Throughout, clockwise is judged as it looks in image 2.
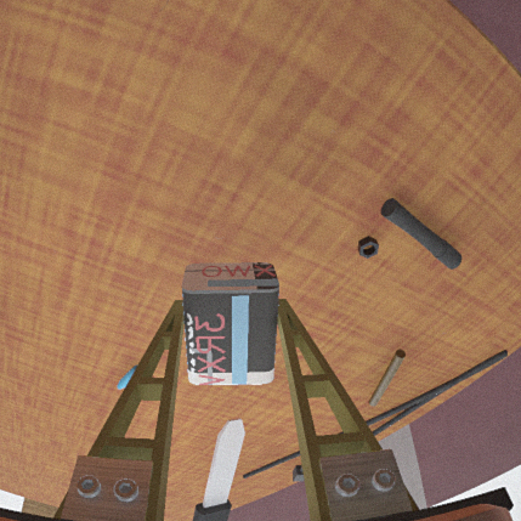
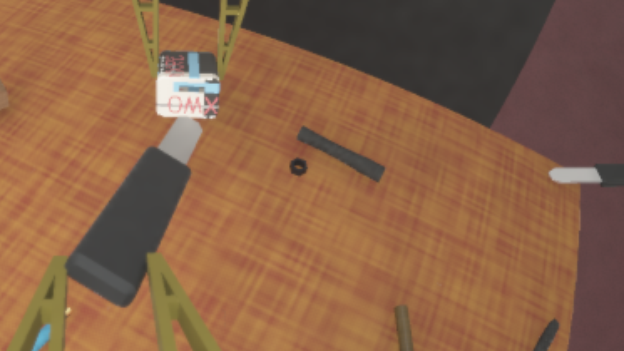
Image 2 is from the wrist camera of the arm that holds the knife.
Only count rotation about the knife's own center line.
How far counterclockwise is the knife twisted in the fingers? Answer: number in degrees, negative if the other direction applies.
-27
